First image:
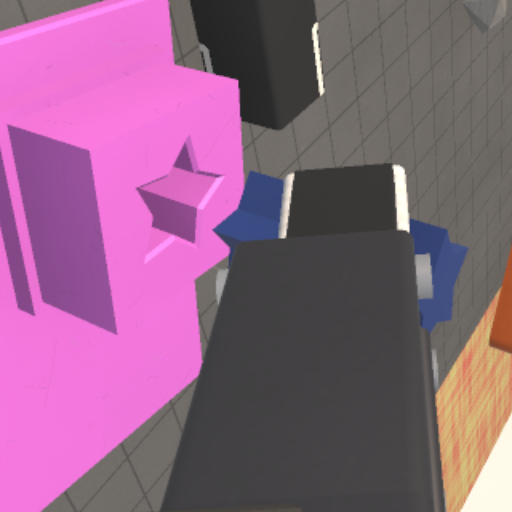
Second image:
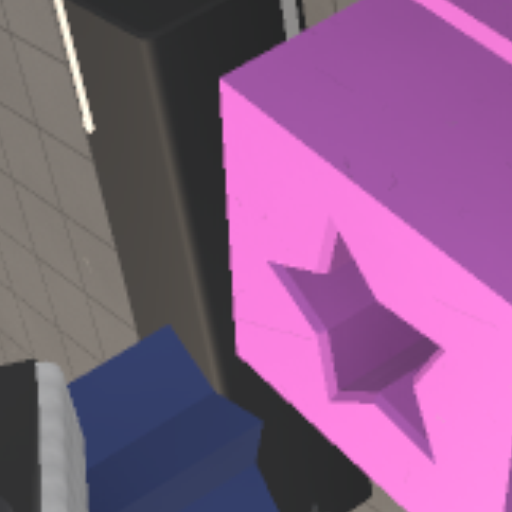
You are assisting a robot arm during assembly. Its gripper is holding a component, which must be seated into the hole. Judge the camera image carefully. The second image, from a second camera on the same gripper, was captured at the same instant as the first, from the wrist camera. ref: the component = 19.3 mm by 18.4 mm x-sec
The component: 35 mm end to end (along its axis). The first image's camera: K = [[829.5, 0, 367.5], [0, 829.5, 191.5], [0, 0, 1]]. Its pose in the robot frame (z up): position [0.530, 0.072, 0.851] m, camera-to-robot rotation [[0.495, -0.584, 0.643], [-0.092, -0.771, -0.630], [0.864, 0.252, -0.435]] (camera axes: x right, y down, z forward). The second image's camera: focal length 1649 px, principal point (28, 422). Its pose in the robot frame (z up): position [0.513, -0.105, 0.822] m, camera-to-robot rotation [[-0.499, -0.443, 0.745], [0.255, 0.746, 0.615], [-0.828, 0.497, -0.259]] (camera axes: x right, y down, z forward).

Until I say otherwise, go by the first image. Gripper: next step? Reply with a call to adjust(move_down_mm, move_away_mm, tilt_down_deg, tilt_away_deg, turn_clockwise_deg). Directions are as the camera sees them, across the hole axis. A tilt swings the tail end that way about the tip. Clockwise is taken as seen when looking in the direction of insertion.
adjust(0.0, 0.2, 0, 0, 13)
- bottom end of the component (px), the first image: (249, 226)
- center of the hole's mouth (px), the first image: (180, 202)
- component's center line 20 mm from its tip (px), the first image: (352, 261)
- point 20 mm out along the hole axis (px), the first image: (273, 234)
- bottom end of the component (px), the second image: (214, 431)
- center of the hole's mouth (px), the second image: (358, 339)
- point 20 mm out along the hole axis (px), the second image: (167, 458)
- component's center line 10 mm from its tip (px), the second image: (115, 493)
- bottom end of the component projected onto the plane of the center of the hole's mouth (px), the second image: (359, 341)
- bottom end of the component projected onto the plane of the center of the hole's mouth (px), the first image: (179, 202)
